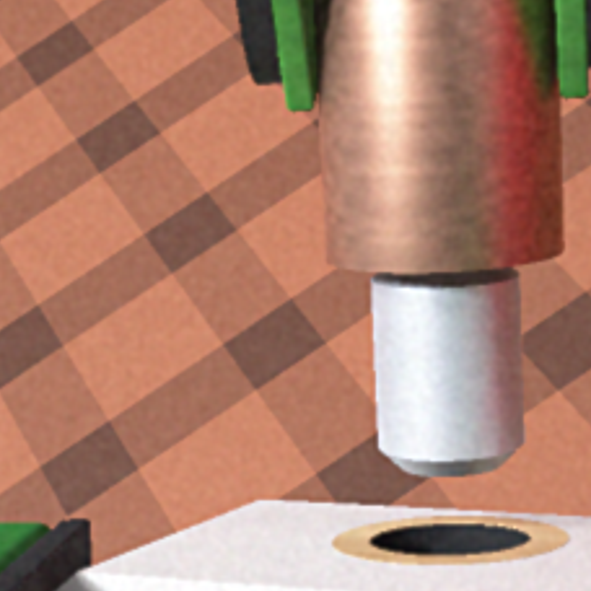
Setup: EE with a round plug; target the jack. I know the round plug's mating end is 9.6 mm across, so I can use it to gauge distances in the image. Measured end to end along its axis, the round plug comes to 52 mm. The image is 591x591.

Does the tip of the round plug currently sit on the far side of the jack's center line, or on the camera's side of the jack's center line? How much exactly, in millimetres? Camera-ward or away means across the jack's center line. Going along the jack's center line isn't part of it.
4.5 mm to the far side
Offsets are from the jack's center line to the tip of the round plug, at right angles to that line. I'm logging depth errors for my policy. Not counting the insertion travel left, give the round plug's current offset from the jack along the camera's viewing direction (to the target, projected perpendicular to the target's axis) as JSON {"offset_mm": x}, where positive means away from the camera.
{"offset_mm": 4.5}
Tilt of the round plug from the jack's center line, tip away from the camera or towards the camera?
away
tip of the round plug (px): [452, 464]
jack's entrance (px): [449, 539]
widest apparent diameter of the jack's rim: 162 px
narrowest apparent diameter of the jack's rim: 33 px
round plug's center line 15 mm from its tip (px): [443, 239]
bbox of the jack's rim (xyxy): [369, 523, 531, 556]
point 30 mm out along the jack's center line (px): [434, 66]
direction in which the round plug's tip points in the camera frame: [0.06, 0.98, 0.20]
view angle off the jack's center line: 78.1 degrees
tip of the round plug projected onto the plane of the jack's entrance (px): [453, 525]
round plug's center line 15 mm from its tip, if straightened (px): [444, 237]
